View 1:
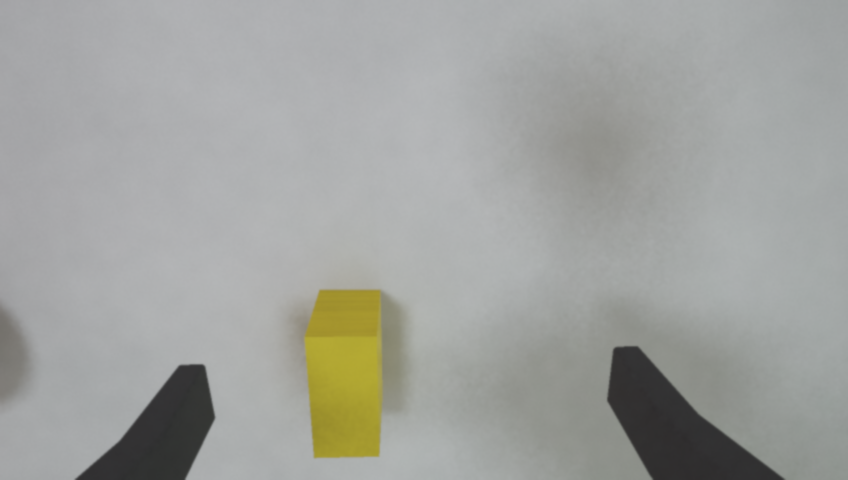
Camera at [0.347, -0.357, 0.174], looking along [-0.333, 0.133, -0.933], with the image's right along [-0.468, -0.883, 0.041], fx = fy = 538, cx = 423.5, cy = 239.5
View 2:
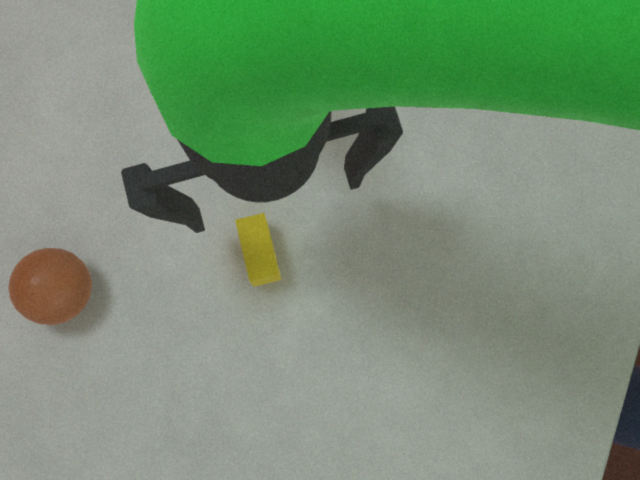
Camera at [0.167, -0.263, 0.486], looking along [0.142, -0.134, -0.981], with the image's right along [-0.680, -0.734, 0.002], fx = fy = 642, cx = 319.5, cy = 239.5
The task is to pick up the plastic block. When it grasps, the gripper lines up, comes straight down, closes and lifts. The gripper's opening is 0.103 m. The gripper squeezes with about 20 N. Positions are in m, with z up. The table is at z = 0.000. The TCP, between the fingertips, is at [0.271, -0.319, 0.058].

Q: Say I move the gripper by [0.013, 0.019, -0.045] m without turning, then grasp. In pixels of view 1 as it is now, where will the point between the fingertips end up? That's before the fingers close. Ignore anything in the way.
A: [340, 297]

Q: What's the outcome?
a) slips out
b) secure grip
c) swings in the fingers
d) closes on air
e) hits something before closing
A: b
